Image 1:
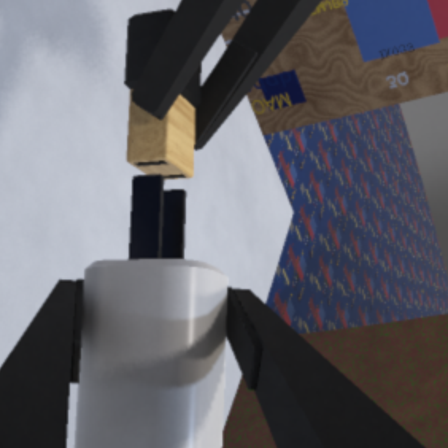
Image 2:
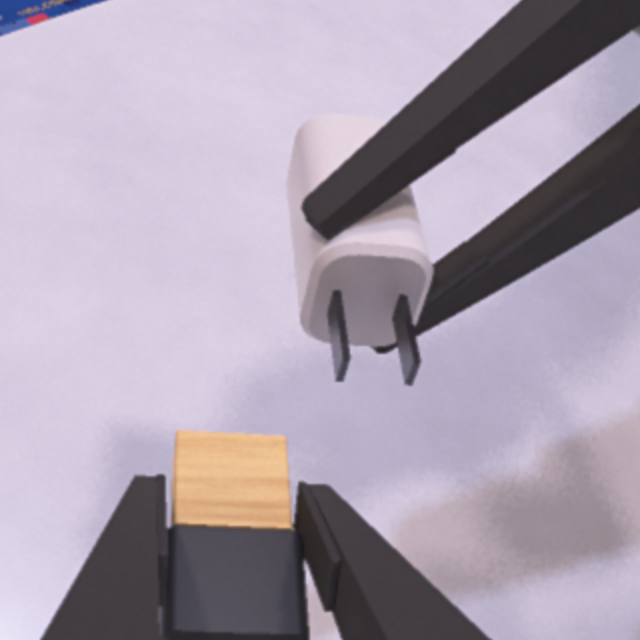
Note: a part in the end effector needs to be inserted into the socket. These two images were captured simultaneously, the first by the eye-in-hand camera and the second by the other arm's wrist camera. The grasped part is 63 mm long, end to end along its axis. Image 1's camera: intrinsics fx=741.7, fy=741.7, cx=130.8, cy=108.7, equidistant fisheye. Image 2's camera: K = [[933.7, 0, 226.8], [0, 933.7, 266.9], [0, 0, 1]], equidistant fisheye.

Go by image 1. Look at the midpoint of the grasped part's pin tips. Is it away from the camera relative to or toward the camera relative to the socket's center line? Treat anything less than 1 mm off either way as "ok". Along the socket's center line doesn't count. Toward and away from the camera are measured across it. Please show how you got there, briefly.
Image 1: tip at (160, 182), socket at (160, 170)
Image 2: tip at (378, 373), socket at (228, 450)
Let g be the gap along the axis, d the offset away from image 1's camera, and s the offset to the right in image 1
s ≈ 0.0 mm
In image 1 it looks 2.5 mm out along the axis: 0.96 g + 0.27 d = 2.5
In image 2 it looks 26.5 mm across the axis (right is positive): -0.96 d - 0.27 s = 26.5
Solving: g = 10.4 mm, d = -27.6 mm
=> Toward
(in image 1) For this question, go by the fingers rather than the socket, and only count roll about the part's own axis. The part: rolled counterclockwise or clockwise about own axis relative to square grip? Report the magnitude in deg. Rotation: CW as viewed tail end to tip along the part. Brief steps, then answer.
Across its tip, its midline runs from (146, 183) to (174, 181)
Square in the fingers, that would run from (145, 181) to (175, 183)
So it's rolled about 29° counterclockwise
=> Counterclockwise, 29°
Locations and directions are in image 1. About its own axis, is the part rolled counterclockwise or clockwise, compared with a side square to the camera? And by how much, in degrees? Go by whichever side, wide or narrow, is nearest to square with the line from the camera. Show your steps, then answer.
Across its tip, its midline runs from (146, 183) to (174, 181)
Square to the camera, that would run from (145, 182) to (175, 183)
So it's rolled about 23° counterclockwise
=> Counterclockwise, 23°
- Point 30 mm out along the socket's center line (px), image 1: (155, 291)
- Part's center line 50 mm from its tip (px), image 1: (149, 426)
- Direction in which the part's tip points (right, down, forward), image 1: [0.05, -0.94, 0.34]
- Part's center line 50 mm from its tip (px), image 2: (347, 196)
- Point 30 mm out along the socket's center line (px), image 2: (225, 325)
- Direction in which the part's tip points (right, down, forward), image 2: [0.02, 0.67, -0.74]
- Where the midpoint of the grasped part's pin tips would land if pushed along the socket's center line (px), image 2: (386, 419)
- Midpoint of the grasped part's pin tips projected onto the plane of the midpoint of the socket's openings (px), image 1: (162, 135)
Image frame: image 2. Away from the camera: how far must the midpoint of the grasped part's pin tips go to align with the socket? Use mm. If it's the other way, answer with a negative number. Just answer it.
4.7
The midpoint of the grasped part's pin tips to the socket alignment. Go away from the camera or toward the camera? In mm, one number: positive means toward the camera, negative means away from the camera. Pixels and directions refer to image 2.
-4.7
